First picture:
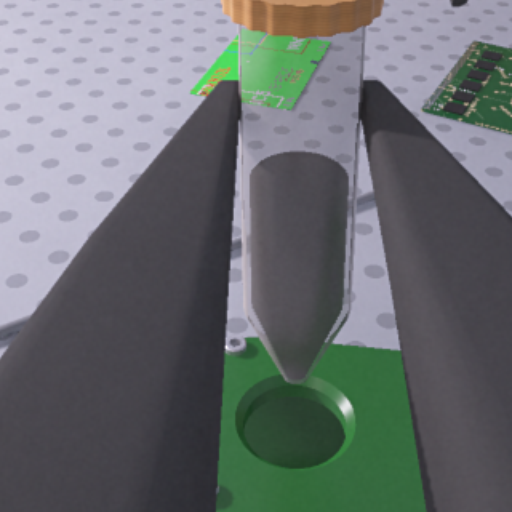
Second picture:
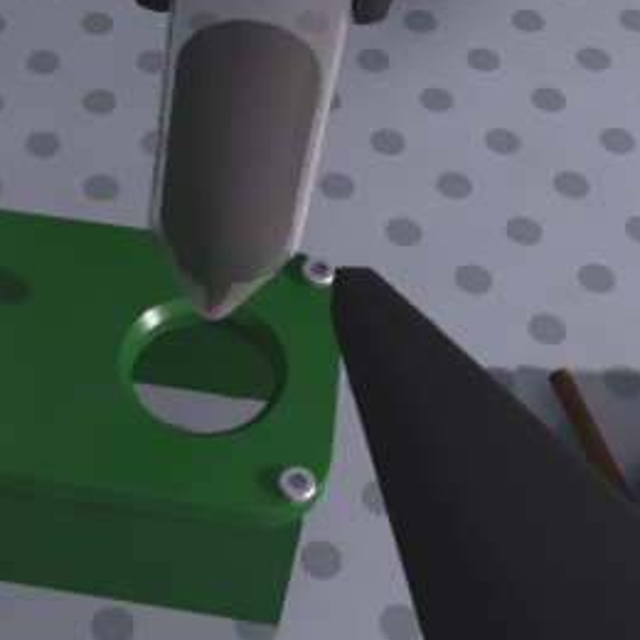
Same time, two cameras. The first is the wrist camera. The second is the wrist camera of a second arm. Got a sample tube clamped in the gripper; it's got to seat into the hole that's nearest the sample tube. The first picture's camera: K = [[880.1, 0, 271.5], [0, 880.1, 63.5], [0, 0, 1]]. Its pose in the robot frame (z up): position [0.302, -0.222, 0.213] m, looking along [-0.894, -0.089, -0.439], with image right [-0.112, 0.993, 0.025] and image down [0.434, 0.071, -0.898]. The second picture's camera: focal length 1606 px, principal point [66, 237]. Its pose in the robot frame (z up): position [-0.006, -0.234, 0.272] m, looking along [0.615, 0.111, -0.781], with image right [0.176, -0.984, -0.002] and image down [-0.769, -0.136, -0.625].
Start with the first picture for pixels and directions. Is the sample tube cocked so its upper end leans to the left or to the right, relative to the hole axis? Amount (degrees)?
left, 1°
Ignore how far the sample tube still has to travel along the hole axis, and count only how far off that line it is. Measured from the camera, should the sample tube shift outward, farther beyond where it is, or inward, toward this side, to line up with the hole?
Outward
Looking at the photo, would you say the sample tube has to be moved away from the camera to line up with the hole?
Yes
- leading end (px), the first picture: [295, 374]
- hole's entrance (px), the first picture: [295, 418]
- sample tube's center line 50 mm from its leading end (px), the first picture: [298, 195]
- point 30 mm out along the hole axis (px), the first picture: [300, 322]
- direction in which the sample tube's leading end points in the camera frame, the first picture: [0.00, 0.89, 0.45]
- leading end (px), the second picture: [211, 305]
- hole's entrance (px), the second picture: [203, 364]
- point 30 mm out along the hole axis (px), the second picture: [215, 256]
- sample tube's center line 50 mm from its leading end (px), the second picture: [245, 91]
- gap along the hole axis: 15.5 mm
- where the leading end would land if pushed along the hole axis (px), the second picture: [205, 358]
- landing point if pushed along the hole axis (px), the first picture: [293, 422]
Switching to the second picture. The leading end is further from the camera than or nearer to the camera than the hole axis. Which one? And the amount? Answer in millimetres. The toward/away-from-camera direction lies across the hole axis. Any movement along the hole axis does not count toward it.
further, 1.2 mm
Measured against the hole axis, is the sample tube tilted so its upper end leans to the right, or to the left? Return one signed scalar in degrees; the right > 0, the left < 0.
+1
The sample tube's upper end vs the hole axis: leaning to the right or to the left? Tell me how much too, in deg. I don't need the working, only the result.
right, 1°
